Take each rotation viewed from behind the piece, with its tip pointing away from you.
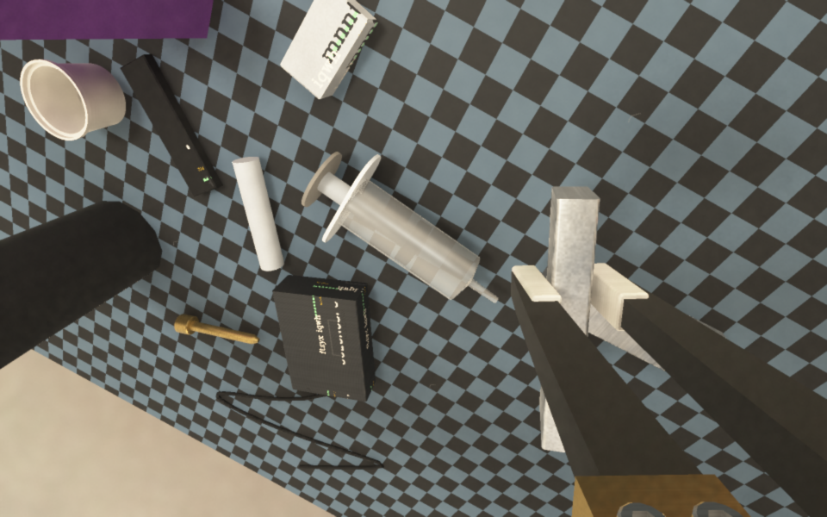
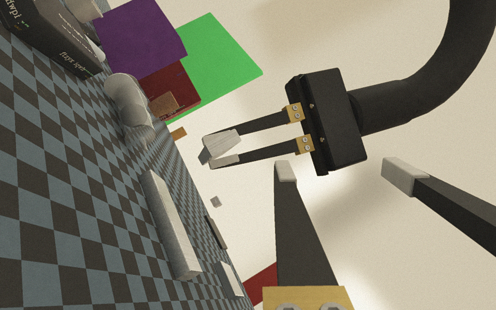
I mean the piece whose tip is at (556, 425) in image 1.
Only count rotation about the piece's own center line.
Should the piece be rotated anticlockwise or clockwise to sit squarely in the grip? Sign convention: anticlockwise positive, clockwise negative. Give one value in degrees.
13
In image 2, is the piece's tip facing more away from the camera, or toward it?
Toward
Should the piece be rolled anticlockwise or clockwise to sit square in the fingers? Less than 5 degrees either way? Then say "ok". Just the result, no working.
Anticlockwise
